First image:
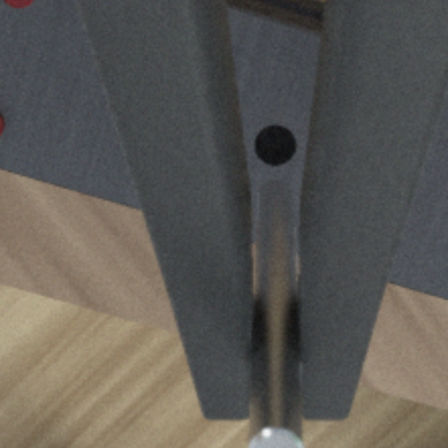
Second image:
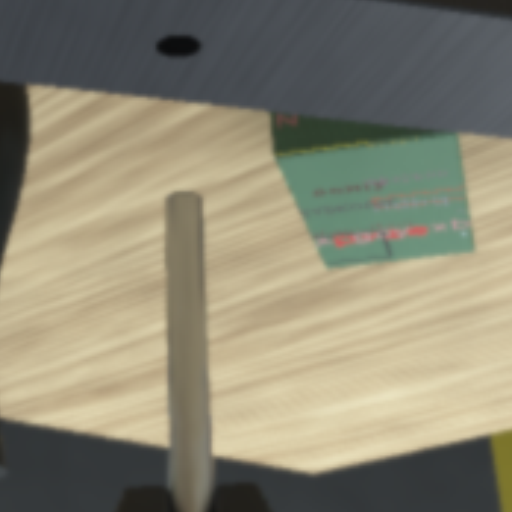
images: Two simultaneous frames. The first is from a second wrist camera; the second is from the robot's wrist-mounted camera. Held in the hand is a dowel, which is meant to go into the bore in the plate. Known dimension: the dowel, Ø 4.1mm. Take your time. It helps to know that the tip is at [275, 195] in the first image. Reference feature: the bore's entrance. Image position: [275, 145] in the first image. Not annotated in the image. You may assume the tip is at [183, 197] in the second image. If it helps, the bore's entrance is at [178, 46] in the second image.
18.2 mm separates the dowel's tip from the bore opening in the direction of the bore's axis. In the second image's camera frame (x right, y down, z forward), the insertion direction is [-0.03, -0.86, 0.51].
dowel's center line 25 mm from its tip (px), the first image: [275, 276]
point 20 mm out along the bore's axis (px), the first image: [275, 196]
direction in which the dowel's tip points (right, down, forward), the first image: [0.00, -0.39, 0.92]
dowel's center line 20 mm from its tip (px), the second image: [188, 386]
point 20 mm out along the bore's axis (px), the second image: [183, 211]
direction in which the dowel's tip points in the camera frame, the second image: [-0.03, -0.86, 0.51]
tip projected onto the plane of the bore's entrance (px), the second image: [178, 48]
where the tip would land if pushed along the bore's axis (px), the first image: [275, 149]
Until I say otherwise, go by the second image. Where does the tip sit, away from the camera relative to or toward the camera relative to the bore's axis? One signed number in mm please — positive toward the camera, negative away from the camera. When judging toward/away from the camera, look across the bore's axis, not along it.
0
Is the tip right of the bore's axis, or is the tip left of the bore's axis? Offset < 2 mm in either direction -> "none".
none
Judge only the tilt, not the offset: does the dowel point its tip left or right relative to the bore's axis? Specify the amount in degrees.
0.1° right
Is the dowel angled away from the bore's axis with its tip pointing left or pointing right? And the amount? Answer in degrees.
0.1° right
